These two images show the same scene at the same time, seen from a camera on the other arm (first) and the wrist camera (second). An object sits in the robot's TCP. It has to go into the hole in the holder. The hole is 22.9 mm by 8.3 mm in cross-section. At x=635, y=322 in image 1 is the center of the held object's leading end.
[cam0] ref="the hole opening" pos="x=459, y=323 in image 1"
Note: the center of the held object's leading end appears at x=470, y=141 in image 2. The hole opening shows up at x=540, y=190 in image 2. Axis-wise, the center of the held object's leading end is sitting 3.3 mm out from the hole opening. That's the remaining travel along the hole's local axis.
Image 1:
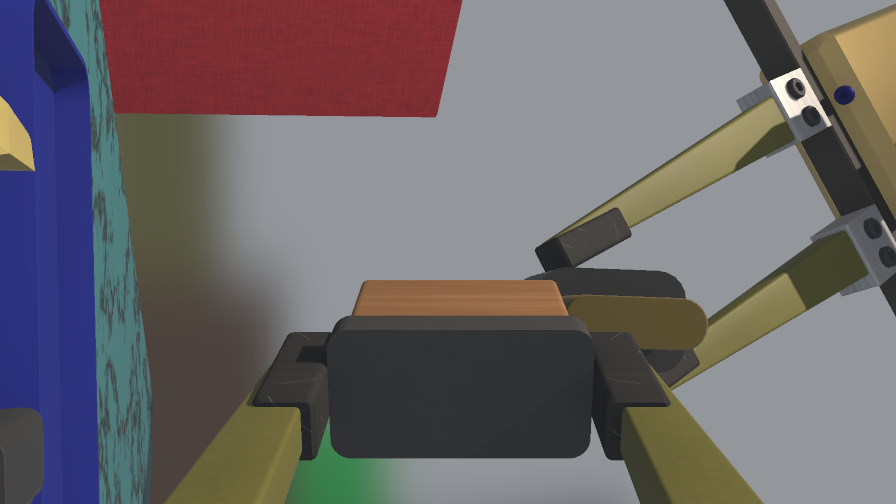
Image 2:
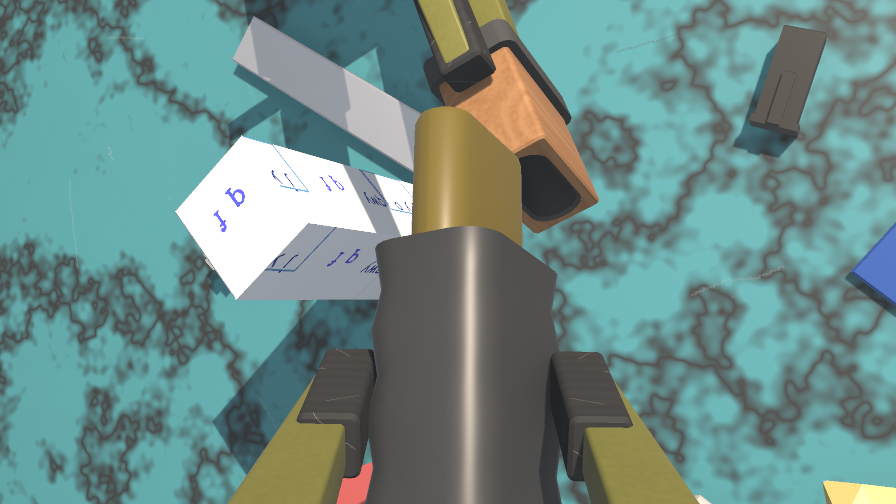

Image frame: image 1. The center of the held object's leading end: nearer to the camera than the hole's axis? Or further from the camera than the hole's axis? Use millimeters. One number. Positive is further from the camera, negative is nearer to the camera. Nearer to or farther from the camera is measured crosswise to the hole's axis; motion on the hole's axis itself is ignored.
9.4
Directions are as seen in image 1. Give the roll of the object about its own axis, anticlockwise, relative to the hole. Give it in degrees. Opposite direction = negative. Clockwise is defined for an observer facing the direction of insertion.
2
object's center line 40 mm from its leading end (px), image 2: x=469, y=431
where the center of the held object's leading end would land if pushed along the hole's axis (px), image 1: x=640, y=330
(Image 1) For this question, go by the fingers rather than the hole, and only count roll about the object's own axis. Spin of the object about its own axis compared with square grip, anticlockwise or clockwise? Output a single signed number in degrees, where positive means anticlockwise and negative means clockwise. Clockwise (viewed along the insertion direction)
29
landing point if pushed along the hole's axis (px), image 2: x=464, y=123
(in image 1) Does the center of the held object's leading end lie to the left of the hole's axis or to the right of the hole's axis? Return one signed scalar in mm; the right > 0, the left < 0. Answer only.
24.9
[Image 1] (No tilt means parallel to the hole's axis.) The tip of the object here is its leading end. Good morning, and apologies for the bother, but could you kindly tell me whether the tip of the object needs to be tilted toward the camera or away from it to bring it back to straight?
Away
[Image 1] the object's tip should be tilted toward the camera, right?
no
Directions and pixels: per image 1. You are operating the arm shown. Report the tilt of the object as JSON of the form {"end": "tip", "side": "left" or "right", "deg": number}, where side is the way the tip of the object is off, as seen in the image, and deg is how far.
{"end": "tip", "side": "right", "deg": 6}
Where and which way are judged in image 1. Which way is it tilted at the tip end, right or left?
right
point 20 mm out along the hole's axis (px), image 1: x=458, y=281
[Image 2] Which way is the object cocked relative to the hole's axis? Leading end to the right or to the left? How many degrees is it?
right, 18°
